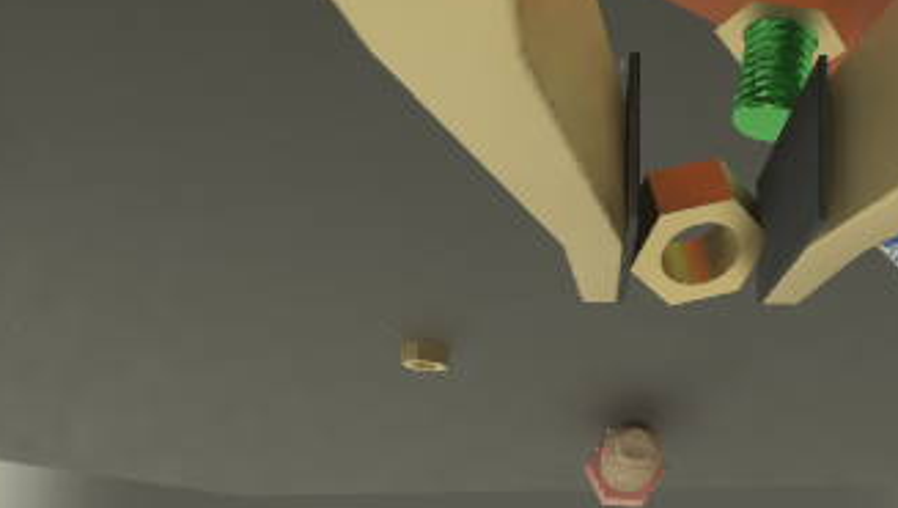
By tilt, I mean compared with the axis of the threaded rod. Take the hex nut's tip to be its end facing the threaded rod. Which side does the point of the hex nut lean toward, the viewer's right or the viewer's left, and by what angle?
The viewer's left, 20°

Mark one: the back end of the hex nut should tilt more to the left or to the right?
left

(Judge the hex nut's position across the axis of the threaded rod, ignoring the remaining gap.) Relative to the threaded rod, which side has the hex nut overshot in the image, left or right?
Left

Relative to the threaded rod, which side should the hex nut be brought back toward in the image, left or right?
Right

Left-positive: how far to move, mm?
-8.7 mm

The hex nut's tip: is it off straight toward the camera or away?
Away, by 26°.

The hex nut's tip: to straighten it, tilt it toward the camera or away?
Toward, by 26°.

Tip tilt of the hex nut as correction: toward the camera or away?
As correction, the tip should be tilted 26° toward the camera.

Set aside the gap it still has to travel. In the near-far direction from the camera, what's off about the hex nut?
It's too near the camera.
